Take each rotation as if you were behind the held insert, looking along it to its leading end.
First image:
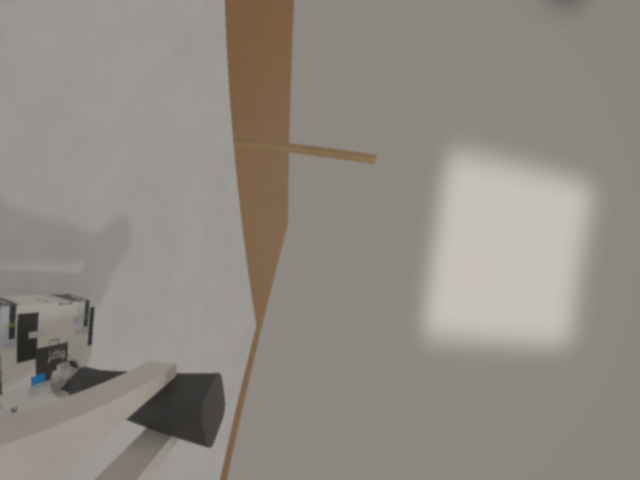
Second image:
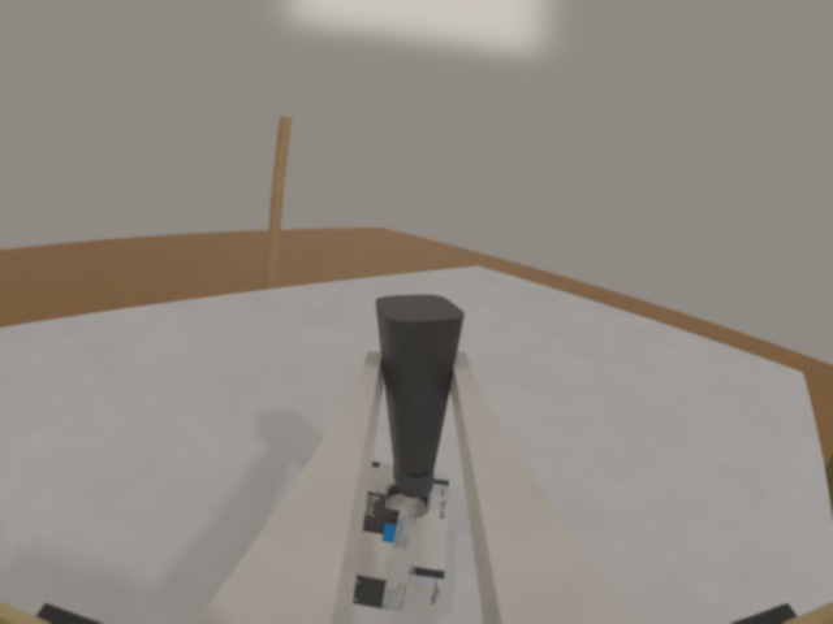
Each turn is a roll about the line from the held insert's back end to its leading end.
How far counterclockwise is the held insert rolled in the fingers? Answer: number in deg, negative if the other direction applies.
16
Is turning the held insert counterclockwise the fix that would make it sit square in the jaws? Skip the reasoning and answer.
no
